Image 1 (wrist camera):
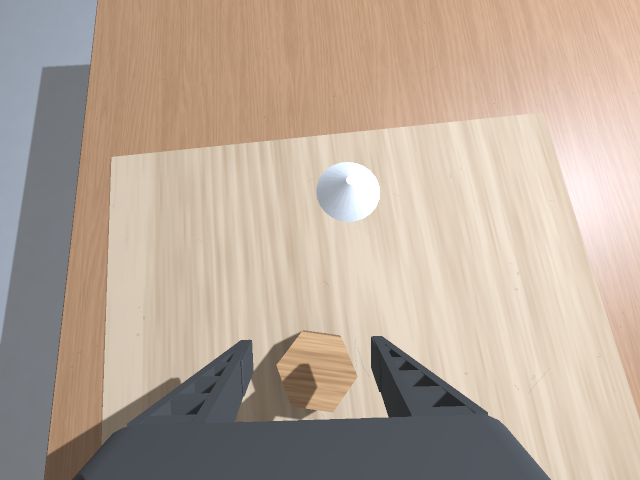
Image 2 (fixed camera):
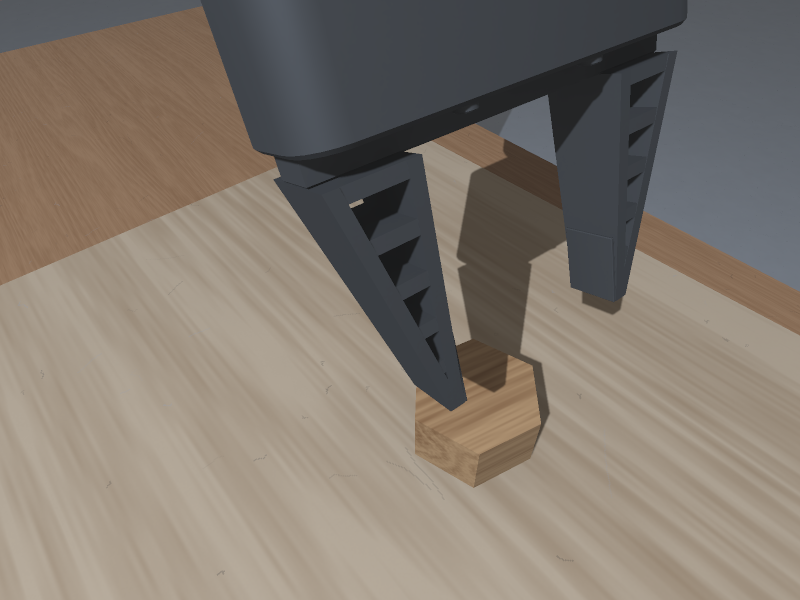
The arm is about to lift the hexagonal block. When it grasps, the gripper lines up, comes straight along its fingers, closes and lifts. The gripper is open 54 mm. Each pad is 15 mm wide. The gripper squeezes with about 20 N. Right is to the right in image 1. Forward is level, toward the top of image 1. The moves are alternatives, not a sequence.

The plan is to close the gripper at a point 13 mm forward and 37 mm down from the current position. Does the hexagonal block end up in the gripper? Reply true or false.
false

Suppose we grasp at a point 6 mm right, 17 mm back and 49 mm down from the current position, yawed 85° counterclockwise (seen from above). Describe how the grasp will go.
It's held firmly, and lifts cleanly.

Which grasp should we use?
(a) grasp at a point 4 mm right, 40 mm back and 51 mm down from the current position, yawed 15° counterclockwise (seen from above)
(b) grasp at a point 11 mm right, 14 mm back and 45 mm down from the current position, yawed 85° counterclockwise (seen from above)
(b)

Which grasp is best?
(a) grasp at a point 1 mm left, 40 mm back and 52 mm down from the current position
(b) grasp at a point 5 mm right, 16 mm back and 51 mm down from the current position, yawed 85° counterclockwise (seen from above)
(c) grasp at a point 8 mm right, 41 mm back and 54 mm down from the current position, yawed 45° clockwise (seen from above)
(b)
